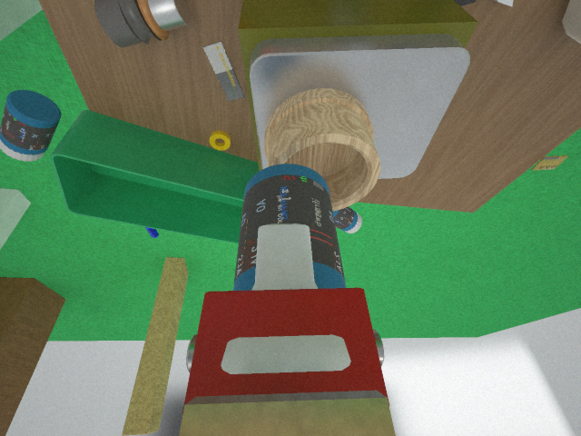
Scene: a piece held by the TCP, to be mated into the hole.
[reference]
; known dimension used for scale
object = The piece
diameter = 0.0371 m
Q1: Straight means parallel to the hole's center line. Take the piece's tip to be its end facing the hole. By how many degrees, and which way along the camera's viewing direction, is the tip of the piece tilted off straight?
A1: 5.0° away from the camera

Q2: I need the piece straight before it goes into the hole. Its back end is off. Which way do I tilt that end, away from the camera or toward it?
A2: Away from the camera.

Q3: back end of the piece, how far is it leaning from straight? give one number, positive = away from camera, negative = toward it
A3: -5.0°

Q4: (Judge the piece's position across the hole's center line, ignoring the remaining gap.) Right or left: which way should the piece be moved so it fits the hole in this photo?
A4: right

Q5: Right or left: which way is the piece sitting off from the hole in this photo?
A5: left

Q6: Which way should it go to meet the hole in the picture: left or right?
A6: Right

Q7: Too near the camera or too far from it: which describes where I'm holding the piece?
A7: Too near the camera.

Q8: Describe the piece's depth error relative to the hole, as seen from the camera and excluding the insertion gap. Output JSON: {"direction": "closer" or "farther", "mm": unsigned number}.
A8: {"direction": "closer", "mm": 17}
